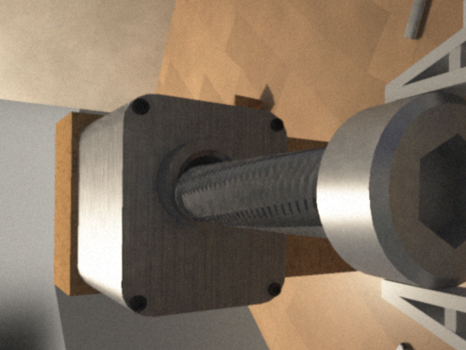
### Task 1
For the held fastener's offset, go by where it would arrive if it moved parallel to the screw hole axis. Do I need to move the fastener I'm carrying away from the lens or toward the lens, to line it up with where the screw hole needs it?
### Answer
I need to move it away from the lens.
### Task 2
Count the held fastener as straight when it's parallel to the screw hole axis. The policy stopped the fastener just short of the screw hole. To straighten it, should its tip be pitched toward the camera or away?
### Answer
Its tip should be pitched toward the camera.
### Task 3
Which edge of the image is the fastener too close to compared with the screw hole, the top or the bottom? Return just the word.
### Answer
bottom
